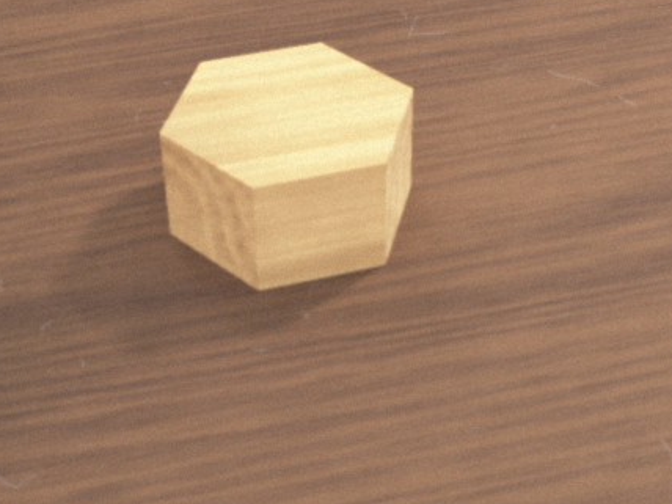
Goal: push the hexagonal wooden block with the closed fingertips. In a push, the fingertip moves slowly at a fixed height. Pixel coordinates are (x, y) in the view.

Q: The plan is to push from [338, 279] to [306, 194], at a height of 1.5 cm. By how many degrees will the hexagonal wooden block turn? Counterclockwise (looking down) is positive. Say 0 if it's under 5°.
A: 0
